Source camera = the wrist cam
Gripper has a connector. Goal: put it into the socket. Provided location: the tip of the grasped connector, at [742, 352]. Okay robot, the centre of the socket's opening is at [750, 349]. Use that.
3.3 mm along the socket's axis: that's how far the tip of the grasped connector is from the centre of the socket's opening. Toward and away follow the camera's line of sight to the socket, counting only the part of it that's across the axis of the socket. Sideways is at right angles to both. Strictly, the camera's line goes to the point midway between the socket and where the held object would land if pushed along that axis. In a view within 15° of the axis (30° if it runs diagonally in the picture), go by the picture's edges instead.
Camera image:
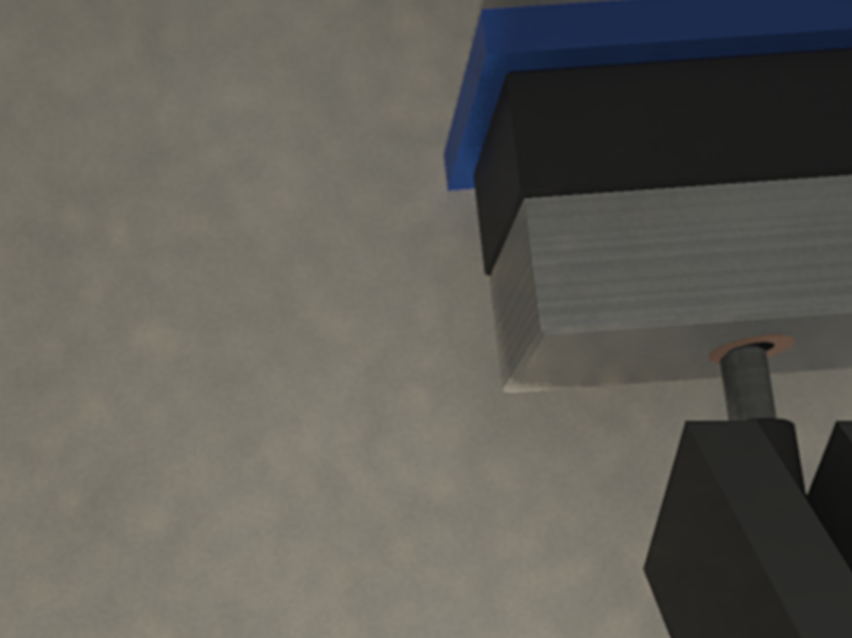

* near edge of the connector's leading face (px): [740, 345]
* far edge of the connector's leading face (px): [743, 358]
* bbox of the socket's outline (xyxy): [727, 341, 774, 357]
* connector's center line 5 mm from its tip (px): [747, 388]
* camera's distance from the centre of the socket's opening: 15.6 cm
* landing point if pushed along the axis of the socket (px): [738, 327]
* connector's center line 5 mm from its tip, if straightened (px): [748, 389]

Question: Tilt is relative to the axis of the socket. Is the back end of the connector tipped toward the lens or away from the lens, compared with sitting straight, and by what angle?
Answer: Toward the lens, 8°

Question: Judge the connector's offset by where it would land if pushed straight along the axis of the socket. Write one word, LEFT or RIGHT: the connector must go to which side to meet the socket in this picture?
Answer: RIGHT

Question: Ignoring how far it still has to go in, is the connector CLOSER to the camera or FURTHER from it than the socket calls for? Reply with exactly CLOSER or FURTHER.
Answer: CLOSER

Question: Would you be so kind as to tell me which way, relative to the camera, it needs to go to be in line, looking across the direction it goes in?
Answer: Away from the camera
